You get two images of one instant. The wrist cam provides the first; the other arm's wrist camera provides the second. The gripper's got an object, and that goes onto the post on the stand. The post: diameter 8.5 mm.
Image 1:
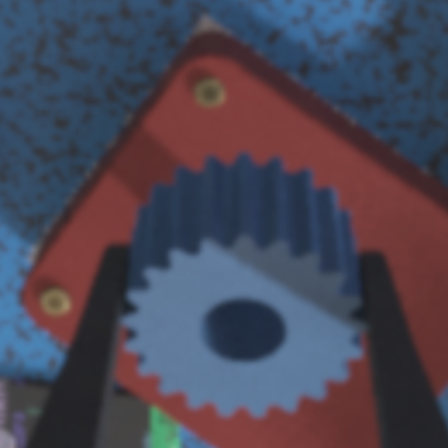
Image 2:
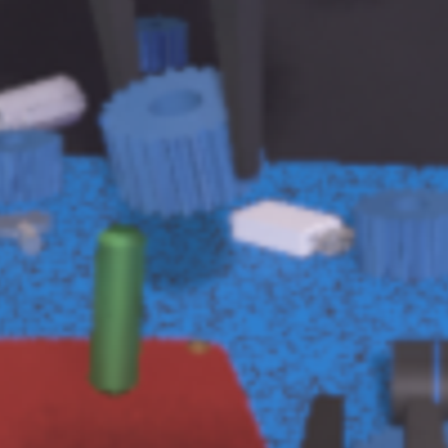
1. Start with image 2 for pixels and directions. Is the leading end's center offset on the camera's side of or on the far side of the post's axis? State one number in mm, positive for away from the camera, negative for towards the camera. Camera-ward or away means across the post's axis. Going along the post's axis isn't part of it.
11
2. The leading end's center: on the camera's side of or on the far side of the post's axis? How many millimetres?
11 mm to the far side
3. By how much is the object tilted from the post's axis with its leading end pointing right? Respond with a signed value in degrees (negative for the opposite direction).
14
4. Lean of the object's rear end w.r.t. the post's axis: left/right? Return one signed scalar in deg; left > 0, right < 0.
14
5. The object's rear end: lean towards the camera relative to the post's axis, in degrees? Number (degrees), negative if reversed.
15
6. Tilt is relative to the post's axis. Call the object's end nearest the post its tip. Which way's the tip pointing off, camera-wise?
Away from the camera.
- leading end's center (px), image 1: (242, 241)
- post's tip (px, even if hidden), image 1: (242, 340)
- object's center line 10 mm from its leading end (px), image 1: (243, 302)
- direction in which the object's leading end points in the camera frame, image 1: [0.07, -0.49, 0.87]
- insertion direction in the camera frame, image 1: [0.08, -0.16, 0.98]
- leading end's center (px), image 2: (191, 175)
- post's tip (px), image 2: (122, 229)
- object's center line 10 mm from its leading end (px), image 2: (180, 125)
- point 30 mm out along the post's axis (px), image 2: (132, 54)
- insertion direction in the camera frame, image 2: [-0.07, 0.98, 0.20]
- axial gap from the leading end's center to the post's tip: 7 mm
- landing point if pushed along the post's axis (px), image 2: (188, 214)
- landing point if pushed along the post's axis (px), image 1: (242, 221)
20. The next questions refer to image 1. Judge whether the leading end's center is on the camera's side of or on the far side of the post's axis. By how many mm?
15 mm to the camera's side
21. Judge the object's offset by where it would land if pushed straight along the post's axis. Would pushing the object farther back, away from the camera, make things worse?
No
